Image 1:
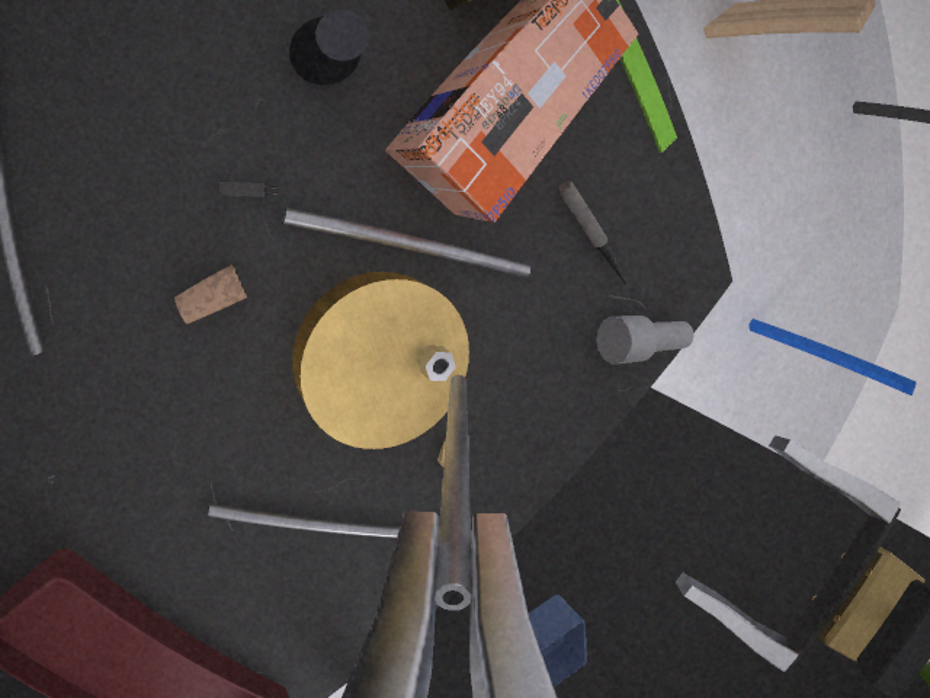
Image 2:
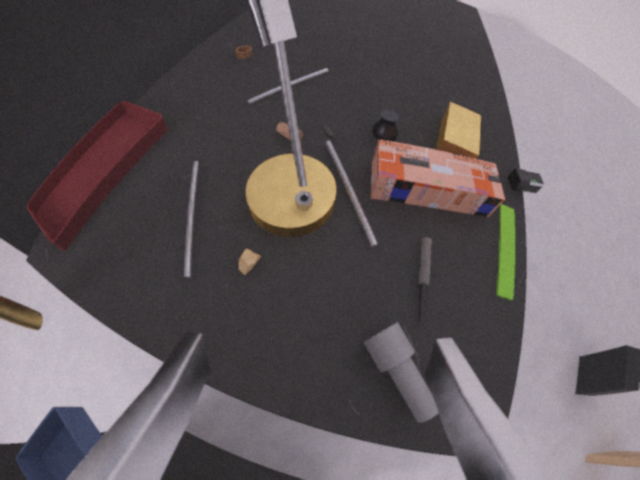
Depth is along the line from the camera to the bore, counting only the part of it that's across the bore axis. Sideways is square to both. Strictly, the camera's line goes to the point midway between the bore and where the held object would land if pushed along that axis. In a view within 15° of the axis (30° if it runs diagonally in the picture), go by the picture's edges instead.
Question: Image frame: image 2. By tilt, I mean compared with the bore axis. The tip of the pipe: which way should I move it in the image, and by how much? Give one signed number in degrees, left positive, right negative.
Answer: 9°
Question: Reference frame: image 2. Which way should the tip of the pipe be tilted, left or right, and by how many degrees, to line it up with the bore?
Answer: Left, 9 degrees
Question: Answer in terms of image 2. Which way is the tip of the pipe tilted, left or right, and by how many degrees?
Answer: Right, 9 degrees
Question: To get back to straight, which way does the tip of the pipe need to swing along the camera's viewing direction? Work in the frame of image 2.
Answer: Away from the camera
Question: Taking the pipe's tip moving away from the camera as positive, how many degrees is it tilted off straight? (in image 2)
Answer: -29°
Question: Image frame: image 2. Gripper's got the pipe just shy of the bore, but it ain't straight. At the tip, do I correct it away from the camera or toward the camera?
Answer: Away
